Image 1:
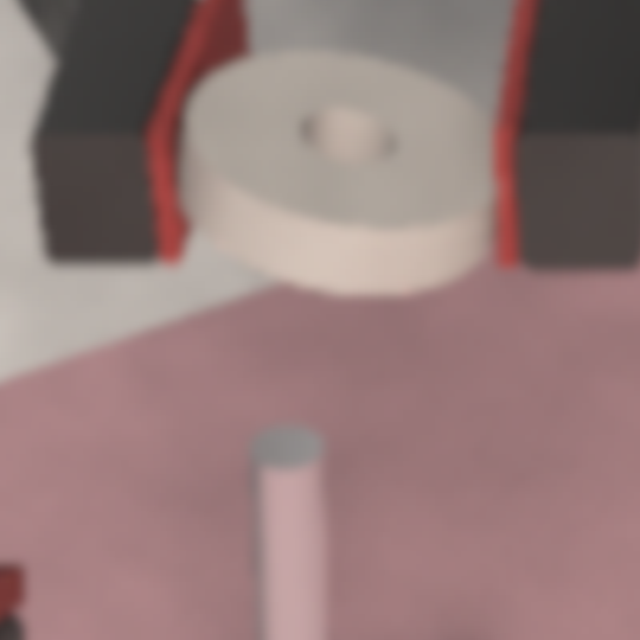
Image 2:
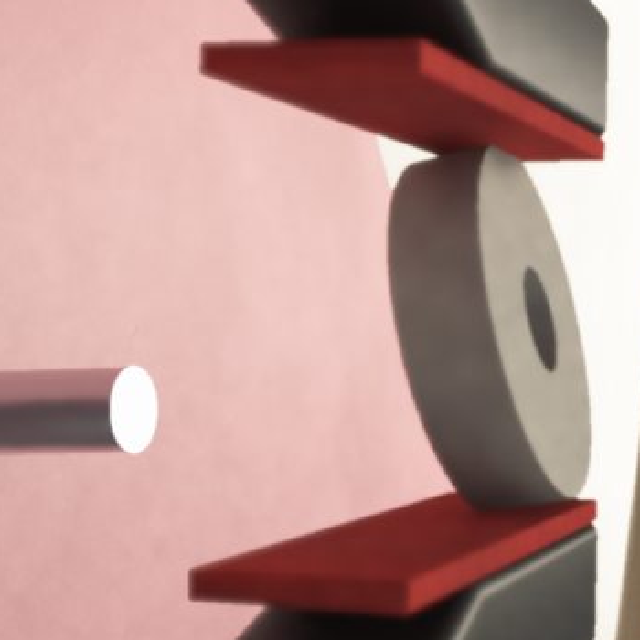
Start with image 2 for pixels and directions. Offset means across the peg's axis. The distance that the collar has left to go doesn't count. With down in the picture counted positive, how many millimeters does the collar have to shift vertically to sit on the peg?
4.4 mm
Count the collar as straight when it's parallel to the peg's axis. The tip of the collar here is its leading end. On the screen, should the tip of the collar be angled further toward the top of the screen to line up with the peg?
Yes
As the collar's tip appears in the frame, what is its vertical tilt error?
Tip tilted down
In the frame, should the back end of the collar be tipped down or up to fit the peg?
down
